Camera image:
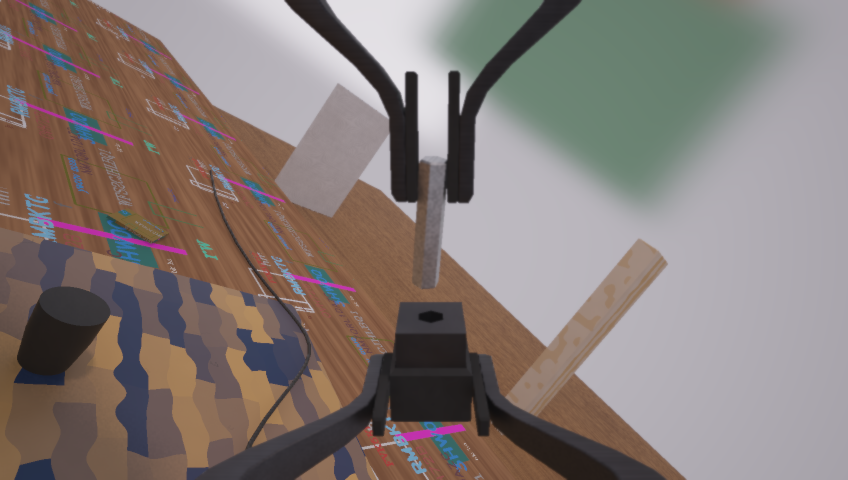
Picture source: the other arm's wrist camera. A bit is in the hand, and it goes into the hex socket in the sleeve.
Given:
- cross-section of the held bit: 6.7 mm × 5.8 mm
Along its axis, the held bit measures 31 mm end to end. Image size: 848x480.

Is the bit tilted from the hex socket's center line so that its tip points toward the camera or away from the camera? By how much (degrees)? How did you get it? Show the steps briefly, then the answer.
Tip at (425, 283)
30 mm back along its center line: (434, 163)
If it were straight, that would be at (424, 159)
The difference has a component of 2.4 px toward the camera
At about 0.56 px/mm, that's 2.4 / 0.56 = 4.3 mm
Its back end leans asin(4.3 / 30) = 8° that way, so its tip points away from the camera
So: 8 degrees away

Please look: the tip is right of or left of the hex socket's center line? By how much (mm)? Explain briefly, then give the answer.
Tip at (425, 283), hex socket at (430, 316)
Gap along the axis ≈ 8.7 mm
Pushed straight in, it lands at (425, 316)
Its miss has a component of 5.7 px left
Scale that way ≈ 4.02 px/mm
Offset = 5.7 / 4.02 = 1.4 mm
So: 1.4 mm left

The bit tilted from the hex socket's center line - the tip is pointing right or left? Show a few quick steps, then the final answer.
Tip at (425, 283)
30 mm back along its center line: (434, 163)
If it were straight, that would be at (424, 159)
The difference has a component of 9.6 px right
At about 4.54 px/mm, that's 9.6 / 4.54 = 2.1 mm
Its back end leans asin(2.1 / 30) = 4° that way, so its tip points left
So: left
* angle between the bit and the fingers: 9 degrees
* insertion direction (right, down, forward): [0.00, 0.96, 0.29]
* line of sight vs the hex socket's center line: 64 degrees
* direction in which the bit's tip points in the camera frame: [-0.07, 0.90, 0.42]
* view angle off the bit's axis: 60 degrees
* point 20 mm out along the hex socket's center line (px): (430, 239)
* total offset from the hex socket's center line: 1.4 mm
